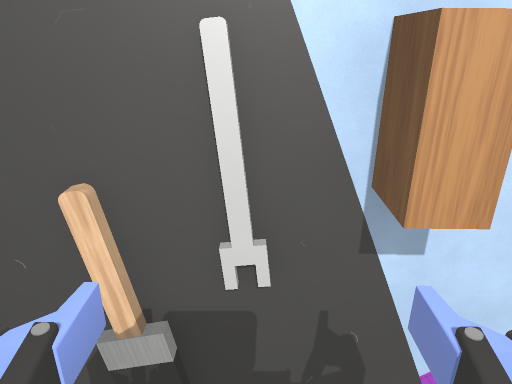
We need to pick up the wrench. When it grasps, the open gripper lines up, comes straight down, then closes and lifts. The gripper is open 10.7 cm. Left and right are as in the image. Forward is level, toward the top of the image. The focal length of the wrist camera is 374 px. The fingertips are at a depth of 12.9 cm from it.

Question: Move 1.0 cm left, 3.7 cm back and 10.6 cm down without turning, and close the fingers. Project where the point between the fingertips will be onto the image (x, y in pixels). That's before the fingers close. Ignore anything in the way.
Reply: (242, 244)

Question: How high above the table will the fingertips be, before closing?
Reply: 0.5 cm

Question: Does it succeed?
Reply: Yes

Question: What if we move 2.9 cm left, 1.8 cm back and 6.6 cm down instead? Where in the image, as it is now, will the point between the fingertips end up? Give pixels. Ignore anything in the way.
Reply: (201, 251)

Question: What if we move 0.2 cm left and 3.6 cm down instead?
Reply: (252, 251)

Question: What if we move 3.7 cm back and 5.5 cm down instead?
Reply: (256, 293)

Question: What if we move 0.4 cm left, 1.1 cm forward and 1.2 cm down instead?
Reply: (247, 260)
